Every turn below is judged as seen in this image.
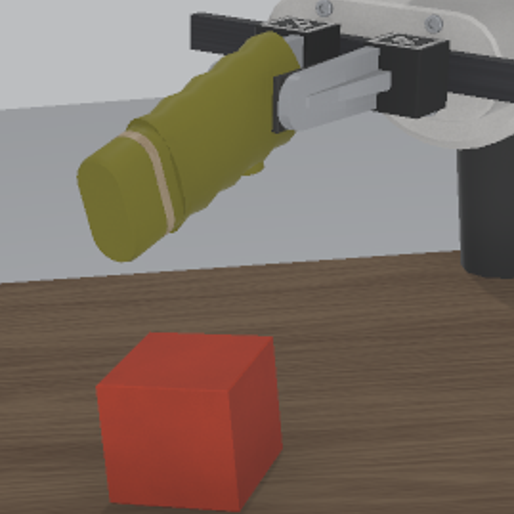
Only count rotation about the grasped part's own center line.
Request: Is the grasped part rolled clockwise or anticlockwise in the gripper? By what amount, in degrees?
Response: Anticlockwise, 7°
